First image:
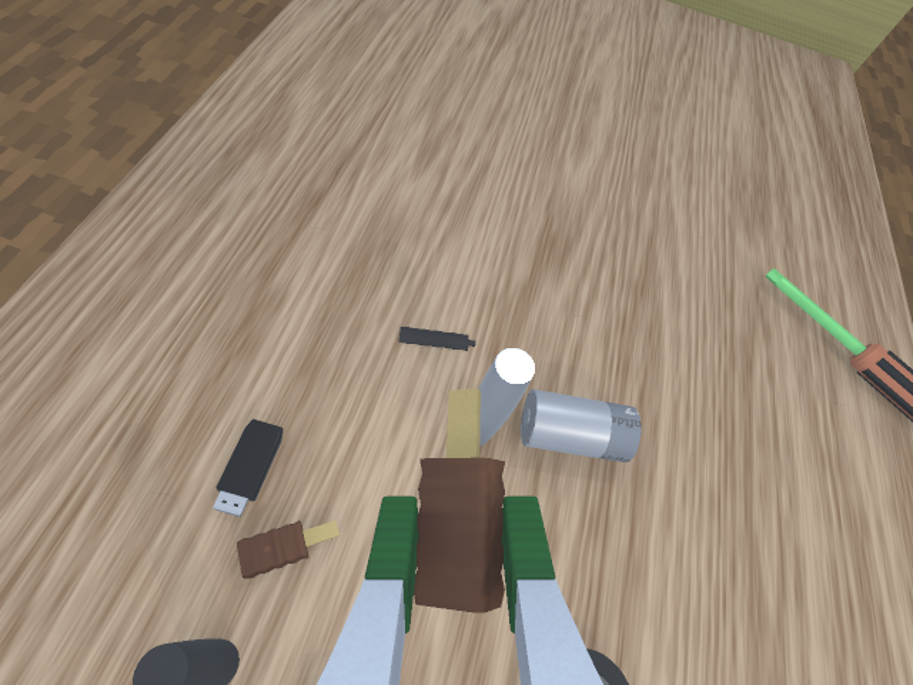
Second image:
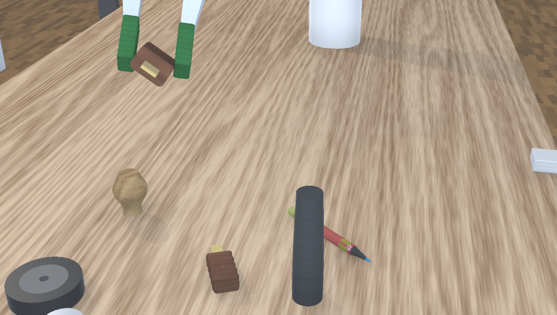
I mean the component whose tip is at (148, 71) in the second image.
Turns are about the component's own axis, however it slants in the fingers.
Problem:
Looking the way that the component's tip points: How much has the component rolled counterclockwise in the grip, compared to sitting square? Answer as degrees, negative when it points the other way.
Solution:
+28

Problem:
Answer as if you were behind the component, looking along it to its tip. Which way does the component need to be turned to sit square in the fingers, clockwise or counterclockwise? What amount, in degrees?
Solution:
clockwise, 28 degrees
